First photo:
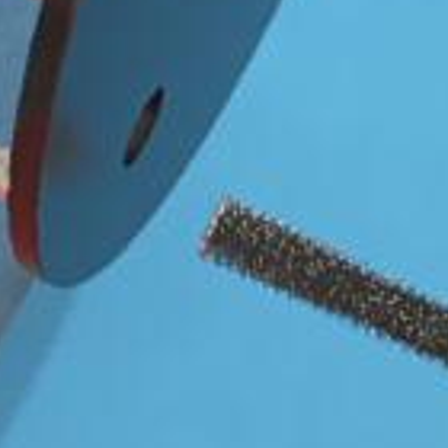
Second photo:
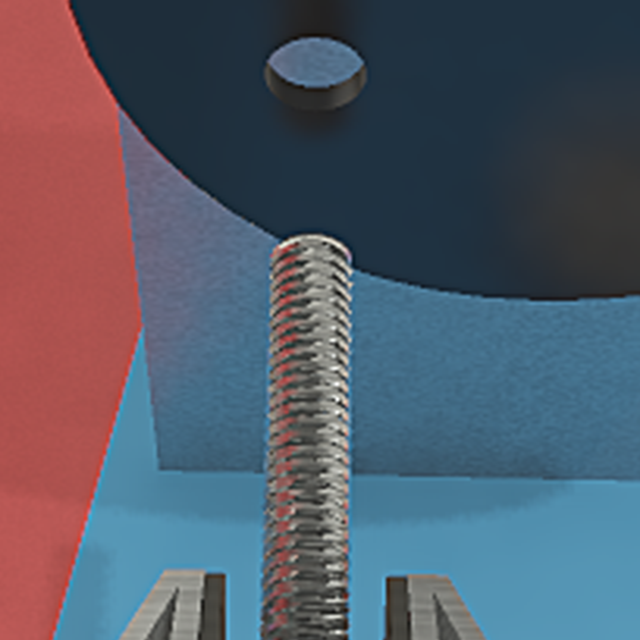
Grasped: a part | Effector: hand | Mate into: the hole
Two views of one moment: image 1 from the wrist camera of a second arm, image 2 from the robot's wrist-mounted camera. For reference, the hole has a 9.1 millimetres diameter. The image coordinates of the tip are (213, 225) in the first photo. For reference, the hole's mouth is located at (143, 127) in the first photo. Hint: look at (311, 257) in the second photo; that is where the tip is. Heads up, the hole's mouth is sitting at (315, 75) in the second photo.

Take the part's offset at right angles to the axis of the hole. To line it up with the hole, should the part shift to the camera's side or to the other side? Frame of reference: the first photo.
the camera's side
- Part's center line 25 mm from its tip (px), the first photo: (419, 324)
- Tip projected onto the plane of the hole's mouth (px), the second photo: (312, 183)
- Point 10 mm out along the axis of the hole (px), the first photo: (230, 169)
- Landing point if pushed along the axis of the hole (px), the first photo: (141, 191)
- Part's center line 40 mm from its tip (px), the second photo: (304, 634)
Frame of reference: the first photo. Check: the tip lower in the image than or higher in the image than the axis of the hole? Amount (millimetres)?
Lower, 6.2 mm
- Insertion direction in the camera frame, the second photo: [0.02, -0.90, 0.44]
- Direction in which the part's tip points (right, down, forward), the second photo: [0.02, -0.90, 0.44]
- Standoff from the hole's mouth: 8.9 mm
